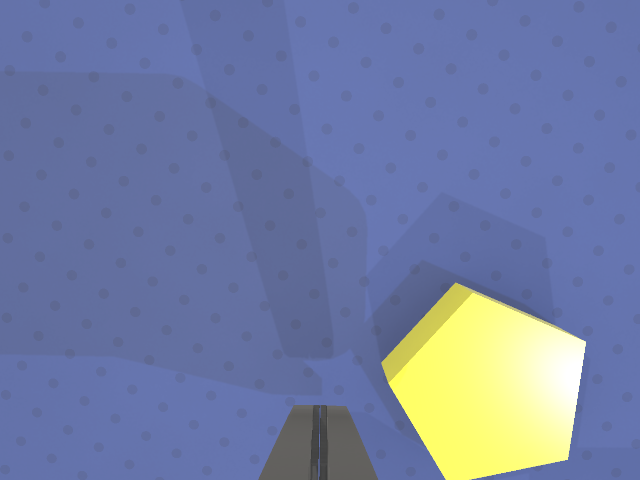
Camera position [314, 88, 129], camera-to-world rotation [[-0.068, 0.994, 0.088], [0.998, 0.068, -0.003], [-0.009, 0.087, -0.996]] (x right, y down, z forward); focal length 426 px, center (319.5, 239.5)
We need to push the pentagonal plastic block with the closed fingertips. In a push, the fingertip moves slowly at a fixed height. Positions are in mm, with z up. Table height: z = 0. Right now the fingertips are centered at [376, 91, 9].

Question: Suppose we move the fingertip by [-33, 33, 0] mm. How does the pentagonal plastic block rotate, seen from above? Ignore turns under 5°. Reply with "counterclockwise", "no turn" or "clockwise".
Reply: clockwise

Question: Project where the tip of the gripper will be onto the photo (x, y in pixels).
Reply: [442, 310]

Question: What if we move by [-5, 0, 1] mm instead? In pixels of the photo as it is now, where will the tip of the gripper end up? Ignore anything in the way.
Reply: [321, 397]

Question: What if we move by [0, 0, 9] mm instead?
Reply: [319, 429]
